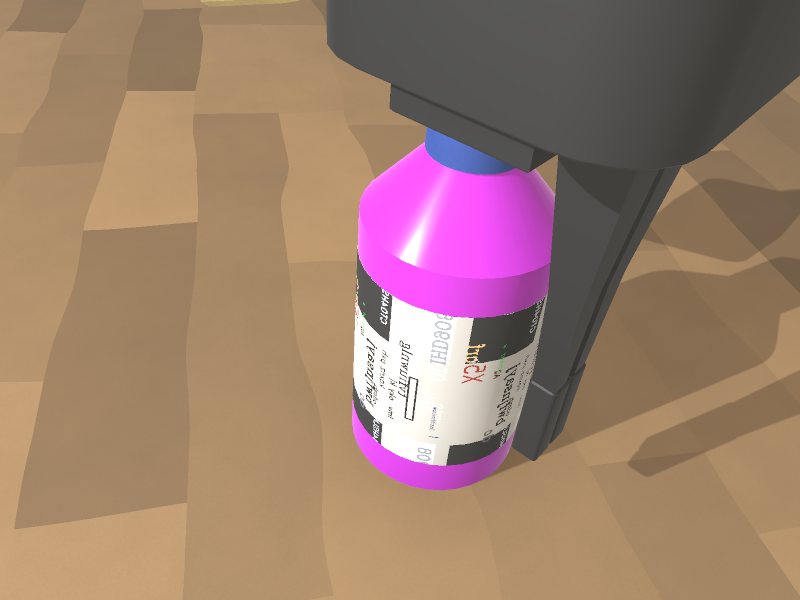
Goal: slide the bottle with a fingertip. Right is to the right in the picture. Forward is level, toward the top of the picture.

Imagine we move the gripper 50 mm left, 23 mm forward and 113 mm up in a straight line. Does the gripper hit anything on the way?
Yes.
